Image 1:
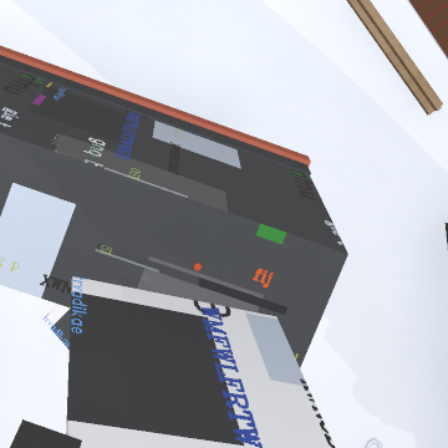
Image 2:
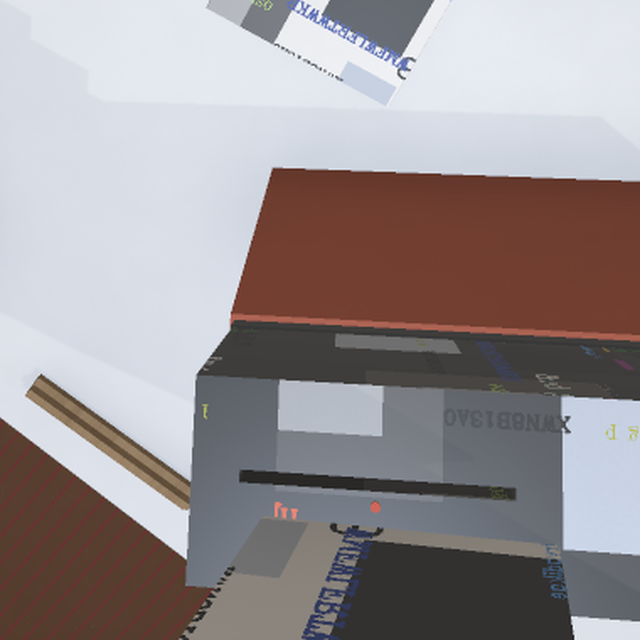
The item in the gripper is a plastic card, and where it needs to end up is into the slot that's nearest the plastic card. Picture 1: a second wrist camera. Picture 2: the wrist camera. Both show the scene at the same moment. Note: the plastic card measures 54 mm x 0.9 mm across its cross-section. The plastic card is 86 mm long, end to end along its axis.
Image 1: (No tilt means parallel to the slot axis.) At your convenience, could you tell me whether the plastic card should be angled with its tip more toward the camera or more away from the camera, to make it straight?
Away
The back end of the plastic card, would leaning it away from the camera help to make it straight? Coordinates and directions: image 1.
No
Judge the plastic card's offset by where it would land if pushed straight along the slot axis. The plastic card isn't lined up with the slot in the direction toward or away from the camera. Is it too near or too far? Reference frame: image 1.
Too near
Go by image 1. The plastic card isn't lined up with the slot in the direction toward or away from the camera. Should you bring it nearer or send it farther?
Farther
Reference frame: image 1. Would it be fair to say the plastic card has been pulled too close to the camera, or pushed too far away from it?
pulled
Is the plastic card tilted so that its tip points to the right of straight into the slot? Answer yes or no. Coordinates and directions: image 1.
no
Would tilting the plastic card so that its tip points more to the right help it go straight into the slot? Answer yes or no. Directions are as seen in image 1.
yes
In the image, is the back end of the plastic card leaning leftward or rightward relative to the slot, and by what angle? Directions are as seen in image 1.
Rightward, 9°
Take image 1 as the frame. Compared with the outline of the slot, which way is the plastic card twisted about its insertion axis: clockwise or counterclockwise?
It's twisted counterclockwise.
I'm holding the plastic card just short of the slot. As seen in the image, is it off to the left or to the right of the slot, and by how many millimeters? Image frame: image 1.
To the left, 3.8 mm
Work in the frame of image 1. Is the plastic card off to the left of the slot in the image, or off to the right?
It's off to the left.
